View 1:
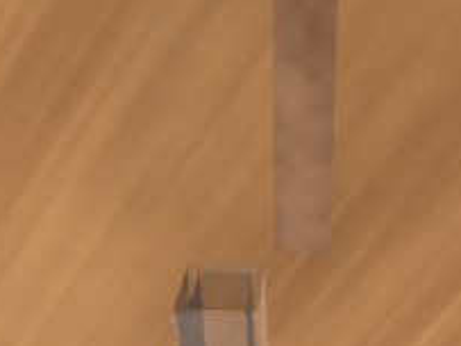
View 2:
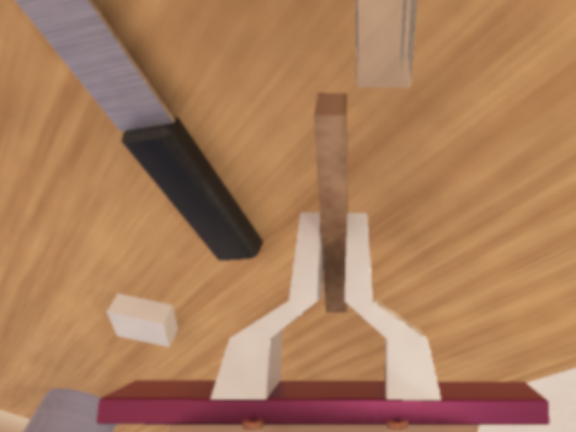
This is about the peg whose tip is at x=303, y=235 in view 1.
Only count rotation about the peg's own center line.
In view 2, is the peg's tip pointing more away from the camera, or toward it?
toward
